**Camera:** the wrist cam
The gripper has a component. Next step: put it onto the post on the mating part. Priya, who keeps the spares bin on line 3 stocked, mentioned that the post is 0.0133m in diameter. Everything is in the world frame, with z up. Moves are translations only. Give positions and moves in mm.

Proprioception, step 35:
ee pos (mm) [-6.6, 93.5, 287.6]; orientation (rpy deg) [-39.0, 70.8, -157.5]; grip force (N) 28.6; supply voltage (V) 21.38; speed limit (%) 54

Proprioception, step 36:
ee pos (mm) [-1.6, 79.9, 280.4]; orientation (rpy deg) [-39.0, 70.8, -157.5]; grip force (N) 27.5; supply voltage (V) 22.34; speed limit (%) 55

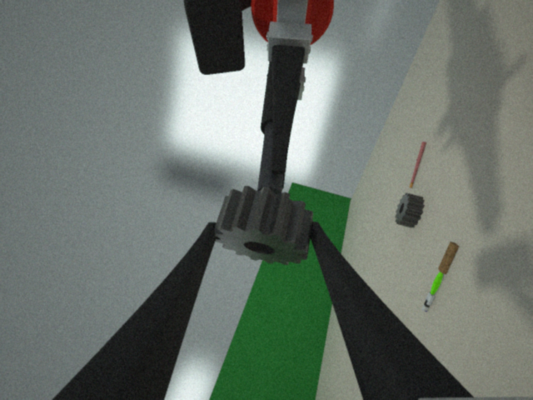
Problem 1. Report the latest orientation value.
[-39.0, 70.8, -157.5]
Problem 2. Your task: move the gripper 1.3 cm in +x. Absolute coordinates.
[11.4, 79.9, 280.4]
